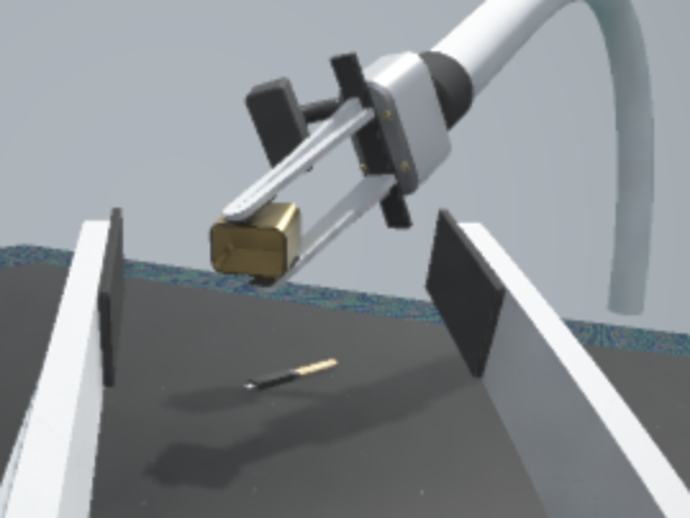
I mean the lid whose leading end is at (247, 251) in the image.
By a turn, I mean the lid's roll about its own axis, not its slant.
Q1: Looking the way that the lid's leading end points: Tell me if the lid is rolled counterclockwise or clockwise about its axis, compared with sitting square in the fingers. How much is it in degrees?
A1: counterclockwise, 18°

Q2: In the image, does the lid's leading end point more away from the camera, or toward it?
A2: toward

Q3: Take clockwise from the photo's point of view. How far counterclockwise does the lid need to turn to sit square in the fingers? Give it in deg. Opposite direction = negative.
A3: 18

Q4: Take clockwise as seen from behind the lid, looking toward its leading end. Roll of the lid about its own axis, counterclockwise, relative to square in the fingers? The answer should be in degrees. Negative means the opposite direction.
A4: 18

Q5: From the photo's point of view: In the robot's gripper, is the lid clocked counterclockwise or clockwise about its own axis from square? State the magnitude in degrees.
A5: clockwise, 18°
